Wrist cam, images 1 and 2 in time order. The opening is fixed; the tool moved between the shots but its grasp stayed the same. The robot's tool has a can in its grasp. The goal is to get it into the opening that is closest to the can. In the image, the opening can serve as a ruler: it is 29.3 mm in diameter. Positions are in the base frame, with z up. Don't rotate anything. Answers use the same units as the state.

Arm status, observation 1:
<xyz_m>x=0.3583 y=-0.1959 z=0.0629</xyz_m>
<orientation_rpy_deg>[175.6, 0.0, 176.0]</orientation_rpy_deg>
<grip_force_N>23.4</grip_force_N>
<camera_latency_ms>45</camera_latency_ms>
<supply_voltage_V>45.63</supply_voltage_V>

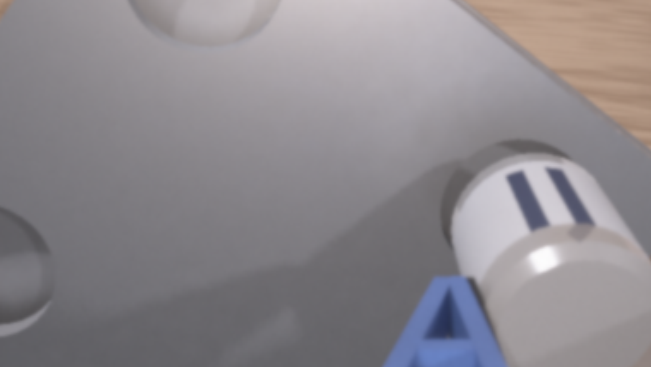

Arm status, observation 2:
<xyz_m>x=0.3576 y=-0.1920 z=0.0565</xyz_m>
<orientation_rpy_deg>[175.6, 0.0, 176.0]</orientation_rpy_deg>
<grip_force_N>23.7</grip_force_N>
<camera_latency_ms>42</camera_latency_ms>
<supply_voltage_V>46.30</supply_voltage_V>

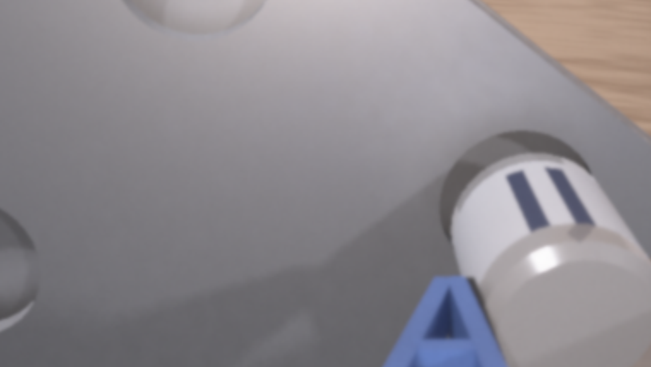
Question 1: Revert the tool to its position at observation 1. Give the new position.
x=0.3583 y=-0.1959 z=0.0629

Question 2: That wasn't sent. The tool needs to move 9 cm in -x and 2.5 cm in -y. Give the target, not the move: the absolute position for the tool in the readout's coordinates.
x=0.2676 y=-0.2170 z=0.0565
